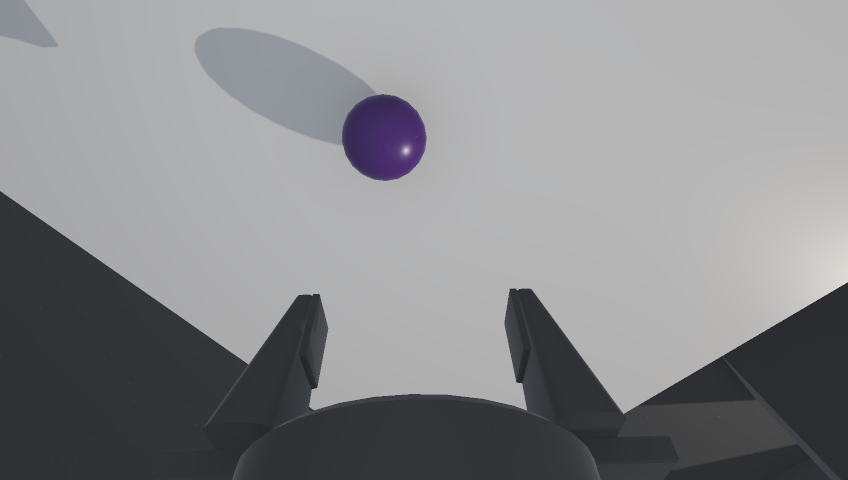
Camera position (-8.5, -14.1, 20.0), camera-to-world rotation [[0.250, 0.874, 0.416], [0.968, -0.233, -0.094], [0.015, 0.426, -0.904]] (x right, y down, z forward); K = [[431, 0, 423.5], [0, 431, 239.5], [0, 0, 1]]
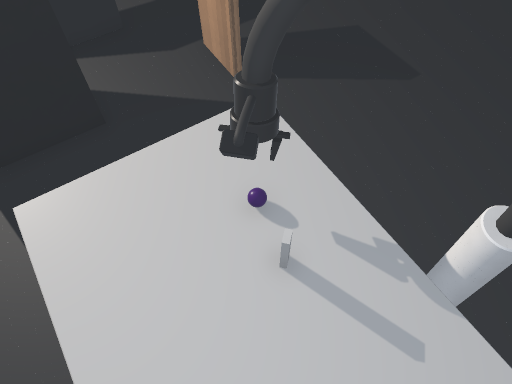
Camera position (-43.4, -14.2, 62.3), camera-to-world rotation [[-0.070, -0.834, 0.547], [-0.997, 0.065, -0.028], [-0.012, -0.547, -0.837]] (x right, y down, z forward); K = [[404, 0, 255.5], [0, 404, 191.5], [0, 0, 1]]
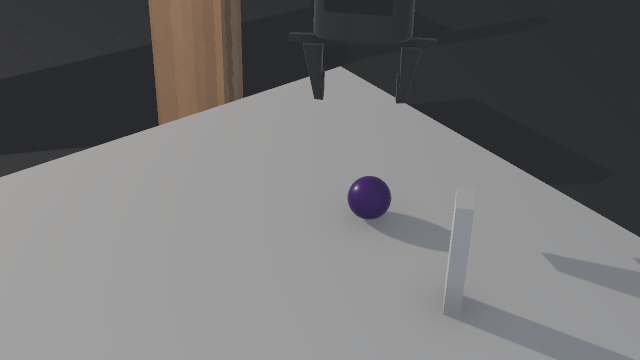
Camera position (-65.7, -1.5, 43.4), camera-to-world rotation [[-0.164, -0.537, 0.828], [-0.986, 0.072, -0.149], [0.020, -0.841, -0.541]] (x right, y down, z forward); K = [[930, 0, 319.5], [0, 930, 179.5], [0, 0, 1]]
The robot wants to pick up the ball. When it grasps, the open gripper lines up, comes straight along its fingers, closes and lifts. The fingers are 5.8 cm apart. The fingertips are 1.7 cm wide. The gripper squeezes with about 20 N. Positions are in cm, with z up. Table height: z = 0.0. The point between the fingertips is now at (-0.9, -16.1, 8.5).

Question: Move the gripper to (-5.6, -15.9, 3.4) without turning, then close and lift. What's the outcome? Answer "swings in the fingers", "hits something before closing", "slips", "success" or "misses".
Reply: slips

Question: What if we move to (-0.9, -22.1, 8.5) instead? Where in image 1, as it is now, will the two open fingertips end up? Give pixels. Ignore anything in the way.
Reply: (154, 349) and (329, 345)

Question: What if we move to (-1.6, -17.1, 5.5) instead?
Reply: (310, 256) and (464, 252)

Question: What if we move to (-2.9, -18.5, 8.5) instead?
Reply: (228, 274) and (419, 269)

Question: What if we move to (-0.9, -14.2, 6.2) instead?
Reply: (388, 262) and (548, 257)
